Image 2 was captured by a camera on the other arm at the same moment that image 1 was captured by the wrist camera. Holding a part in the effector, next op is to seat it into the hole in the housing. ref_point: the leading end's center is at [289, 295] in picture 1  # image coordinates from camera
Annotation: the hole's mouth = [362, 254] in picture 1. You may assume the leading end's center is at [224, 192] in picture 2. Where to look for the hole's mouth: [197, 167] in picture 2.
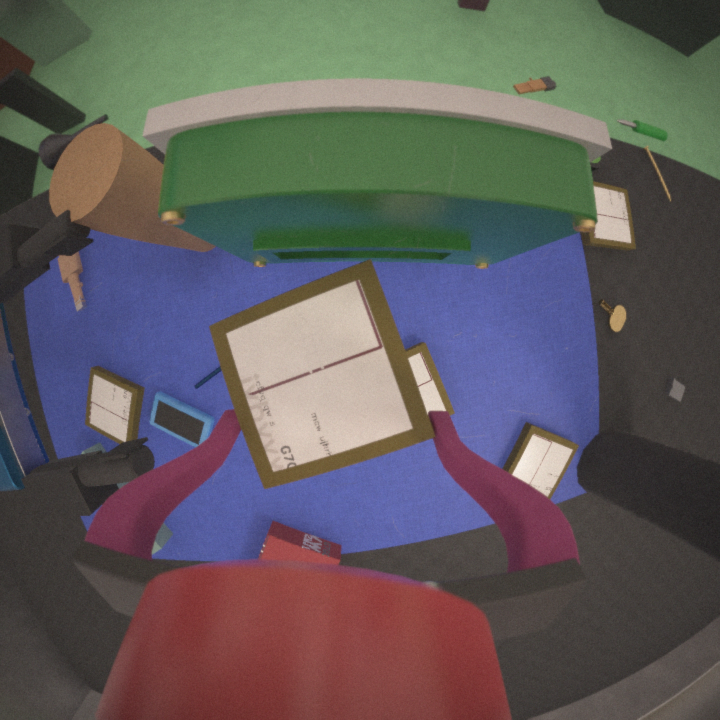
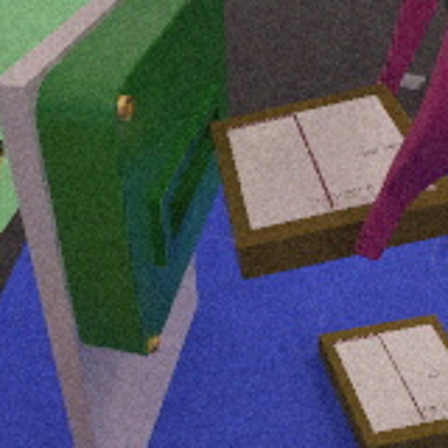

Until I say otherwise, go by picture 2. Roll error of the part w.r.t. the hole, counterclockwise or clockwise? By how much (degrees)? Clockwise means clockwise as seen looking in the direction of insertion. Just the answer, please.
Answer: counterclockwise, 5.1 degrees
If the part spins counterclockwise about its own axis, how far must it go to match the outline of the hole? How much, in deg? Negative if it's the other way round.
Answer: -5.1
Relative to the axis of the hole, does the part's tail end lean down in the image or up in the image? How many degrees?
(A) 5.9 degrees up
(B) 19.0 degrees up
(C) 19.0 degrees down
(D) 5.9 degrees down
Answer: B
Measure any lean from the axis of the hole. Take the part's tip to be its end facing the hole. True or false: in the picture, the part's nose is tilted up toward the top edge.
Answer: False
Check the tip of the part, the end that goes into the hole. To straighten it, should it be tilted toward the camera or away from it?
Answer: Away from it
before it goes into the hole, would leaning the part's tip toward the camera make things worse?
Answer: yes
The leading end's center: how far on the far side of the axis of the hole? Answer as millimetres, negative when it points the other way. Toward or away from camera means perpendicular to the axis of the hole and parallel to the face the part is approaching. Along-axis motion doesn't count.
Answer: -24
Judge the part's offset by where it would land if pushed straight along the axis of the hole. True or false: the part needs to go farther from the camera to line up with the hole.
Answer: True
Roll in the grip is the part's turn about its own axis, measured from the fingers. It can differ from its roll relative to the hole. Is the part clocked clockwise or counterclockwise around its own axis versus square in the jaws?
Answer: counterclockwise
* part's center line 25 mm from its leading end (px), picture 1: [314, 368]
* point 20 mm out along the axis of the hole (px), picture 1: [362, 311]
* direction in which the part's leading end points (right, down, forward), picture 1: [-0.33, -0.94, 0.05]
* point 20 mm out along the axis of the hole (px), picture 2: [257, 173]
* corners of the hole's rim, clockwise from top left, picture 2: [217, 104], [219, 139], [171, 244], [168, 204]
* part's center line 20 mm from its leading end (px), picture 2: [292, 177]
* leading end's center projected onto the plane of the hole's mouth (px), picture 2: [174, 187]
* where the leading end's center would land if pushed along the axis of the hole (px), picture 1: [290, 250]
